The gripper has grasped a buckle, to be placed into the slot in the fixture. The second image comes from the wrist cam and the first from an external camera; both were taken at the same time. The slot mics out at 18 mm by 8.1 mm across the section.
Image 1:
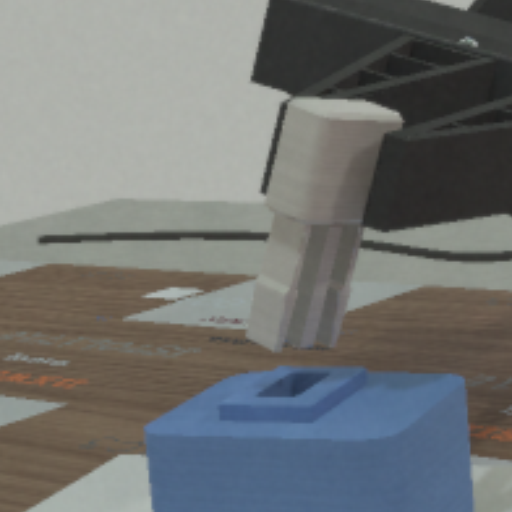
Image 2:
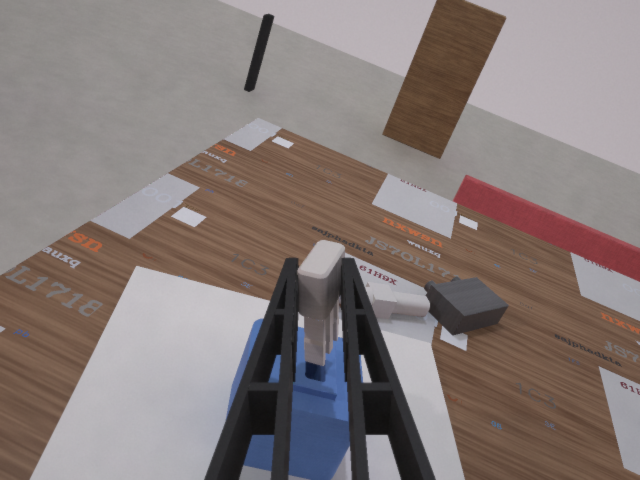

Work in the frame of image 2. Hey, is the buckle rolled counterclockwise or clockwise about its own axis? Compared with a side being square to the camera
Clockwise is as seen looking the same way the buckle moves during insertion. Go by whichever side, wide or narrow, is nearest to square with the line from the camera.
Clockwise

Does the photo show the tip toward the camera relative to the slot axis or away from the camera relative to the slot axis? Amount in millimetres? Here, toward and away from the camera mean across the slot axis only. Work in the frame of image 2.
Toward, 0.2 mm

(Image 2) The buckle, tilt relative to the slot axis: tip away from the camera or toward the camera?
Away

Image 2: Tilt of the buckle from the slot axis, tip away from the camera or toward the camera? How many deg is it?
Away, 7.7°

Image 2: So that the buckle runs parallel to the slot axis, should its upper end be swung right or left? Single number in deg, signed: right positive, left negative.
16.9

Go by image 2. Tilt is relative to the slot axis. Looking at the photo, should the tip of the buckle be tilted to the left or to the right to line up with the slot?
To the left.

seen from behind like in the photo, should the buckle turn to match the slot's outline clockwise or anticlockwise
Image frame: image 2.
anticlockwise

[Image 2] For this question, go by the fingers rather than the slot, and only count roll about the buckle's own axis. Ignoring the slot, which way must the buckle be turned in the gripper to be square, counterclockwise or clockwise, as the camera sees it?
It must be turned counterclockwise in the gripper.
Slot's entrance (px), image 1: [293, 384]
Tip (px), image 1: [290, 341]
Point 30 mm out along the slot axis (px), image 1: [279, 216]
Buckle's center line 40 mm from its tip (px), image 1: [343, 122]
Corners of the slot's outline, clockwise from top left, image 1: [252, 396], [292, 371], [333, 372], [295, 397]
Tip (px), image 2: [321, 349]
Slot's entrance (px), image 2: [315, 363]
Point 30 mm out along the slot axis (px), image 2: [341, 304]
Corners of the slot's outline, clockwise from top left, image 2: [306, 345], [325, 350], [325, 382], [305, 377]
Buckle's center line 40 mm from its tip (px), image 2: [322, 263]
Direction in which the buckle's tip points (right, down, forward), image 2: [0.00, 0.84, 0.55]
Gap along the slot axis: 7.6 mm
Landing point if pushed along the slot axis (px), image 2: [315, 363]
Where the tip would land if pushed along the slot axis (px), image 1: [294, 383]
